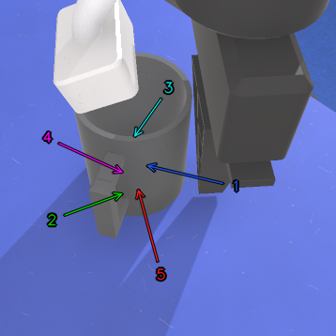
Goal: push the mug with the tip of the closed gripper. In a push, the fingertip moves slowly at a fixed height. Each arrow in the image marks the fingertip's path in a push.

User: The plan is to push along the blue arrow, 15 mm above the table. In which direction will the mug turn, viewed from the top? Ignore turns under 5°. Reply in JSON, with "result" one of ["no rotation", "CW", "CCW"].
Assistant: {"result": "CCW"}
